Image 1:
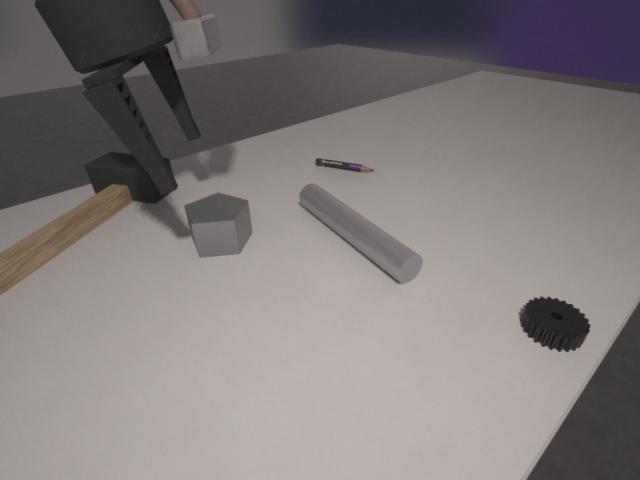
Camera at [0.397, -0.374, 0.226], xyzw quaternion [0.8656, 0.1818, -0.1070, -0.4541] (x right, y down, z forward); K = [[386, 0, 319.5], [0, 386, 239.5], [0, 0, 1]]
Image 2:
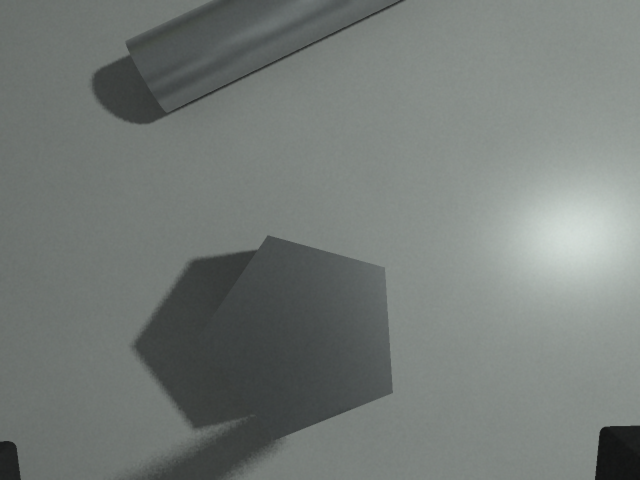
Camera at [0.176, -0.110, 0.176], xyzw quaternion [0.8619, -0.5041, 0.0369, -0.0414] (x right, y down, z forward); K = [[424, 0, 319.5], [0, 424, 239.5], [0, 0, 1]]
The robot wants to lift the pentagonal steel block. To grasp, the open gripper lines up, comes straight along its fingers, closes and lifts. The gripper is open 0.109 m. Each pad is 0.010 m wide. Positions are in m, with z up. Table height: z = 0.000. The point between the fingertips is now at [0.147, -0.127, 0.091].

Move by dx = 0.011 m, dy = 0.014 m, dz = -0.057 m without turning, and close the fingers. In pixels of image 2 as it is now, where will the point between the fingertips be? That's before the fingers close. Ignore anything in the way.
[291, 337]

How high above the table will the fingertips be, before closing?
0.034 m

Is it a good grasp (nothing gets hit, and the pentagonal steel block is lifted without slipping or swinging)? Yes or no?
Yes
